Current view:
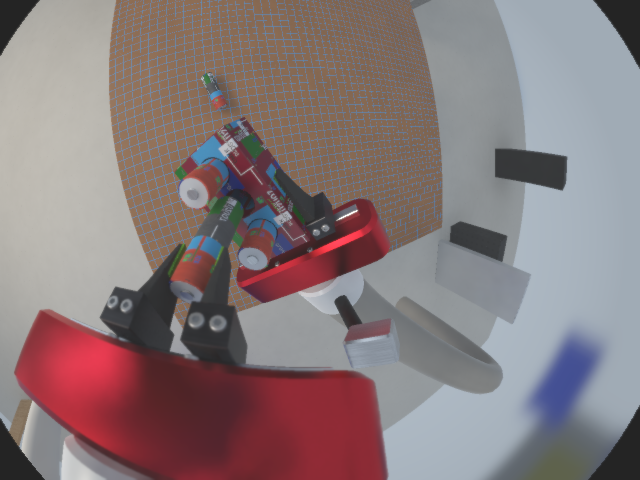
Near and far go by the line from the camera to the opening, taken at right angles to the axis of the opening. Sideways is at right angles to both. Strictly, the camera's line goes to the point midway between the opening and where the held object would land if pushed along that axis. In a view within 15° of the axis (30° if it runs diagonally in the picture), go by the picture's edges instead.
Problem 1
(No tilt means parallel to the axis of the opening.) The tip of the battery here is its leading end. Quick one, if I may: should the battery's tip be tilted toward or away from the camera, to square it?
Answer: Away

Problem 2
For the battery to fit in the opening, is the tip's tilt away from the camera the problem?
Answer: No

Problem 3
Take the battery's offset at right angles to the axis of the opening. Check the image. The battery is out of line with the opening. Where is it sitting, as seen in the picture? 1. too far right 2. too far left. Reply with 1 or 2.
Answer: 2

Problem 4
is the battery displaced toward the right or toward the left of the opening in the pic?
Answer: toward the left

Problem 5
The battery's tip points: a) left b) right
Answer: a

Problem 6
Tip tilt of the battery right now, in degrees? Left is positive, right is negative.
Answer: +2.8°

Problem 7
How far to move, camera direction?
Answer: 5 mm toward the camera.
